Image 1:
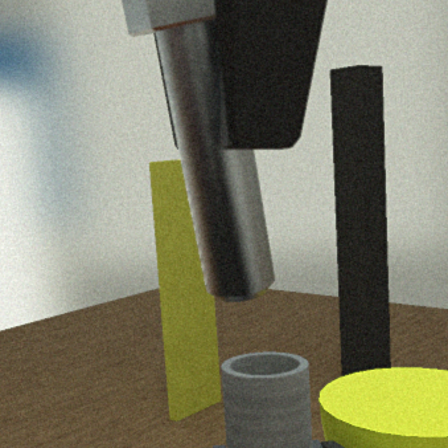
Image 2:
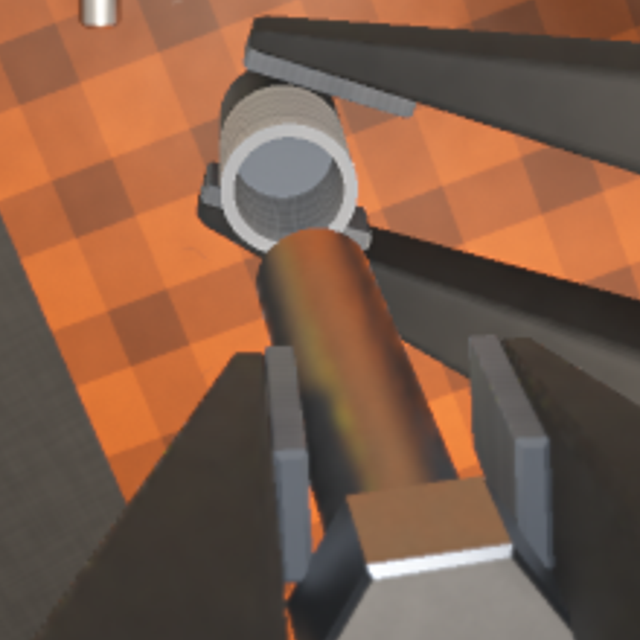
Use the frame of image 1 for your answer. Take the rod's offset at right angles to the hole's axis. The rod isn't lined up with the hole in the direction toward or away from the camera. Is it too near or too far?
Too near

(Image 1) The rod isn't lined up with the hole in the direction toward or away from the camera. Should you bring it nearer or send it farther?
Farther

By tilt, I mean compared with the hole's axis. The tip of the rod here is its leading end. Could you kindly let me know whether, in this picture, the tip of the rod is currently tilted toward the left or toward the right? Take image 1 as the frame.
The tip is tilted toward the right.

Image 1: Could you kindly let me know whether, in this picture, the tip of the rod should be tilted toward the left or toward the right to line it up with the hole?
The tip should be tilted toward the left.

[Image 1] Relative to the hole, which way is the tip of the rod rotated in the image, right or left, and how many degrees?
Right, 6 degrees

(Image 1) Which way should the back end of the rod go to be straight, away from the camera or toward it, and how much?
Away from the camera, 10 degrees.

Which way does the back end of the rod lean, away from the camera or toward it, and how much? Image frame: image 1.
Toward the camera, 10 degrees.

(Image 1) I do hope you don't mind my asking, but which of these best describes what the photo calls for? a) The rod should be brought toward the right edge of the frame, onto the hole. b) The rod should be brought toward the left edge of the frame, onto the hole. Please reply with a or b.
a

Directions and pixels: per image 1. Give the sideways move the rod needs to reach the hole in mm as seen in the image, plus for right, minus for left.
+3 mm

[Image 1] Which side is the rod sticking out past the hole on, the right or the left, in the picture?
left
